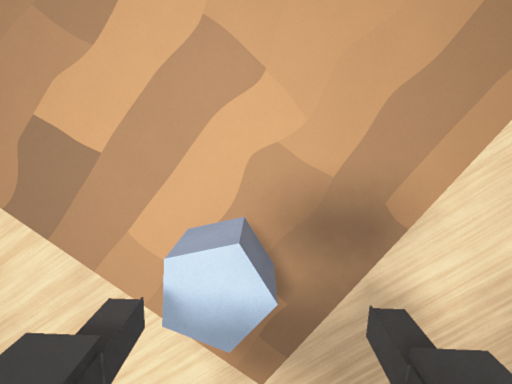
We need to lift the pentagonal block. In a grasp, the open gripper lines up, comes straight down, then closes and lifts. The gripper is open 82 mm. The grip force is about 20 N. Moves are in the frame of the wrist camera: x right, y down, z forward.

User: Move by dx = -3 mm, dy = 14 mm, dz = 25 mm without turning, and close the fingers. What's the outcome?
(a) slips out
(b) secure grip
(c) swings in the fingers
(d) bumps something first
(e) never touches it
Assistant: b
